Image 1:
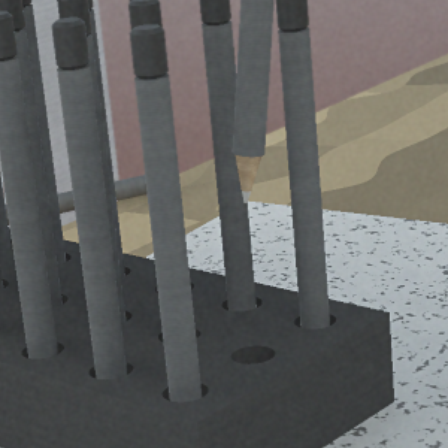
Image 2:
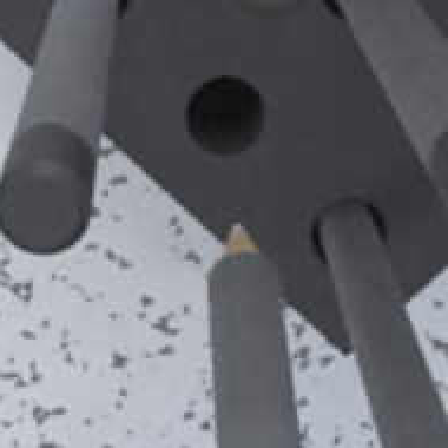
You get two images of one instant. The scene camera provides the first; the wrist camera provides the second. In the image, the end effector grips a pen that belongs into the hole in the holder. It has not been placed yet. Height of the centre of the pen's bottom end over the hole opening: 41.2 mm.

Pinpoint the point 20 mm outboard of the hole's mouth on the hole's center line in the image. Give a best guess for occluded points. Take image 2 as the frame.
(231, 159)

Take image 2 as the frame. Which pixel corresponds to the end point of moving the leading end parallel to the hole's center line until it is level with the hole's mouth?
(223, 126)

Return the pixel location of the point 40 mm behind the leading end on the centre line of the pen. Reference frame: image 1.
(254, 43)

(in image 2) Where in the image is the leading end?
(237, 227)

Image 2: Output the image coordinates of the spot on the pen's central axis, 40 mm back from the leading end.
(257, 427)

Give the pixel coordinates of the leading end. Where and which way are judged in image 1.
(245, 202)

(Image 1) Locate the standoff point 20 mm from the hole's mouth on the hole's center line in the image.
(246, 282)

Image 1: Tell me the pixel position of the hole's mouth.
(253, 354)

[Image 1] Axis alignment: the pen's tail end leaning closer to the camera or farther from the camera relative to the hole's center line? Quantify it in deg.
0°

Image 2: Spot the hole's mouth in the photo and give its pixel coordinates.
(225, 116)

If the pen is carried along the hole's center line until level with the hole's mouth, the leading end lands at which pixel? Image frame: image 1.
(259, 354)

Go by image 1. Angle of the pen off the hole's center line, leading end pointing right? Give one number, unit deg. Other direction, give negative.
-8
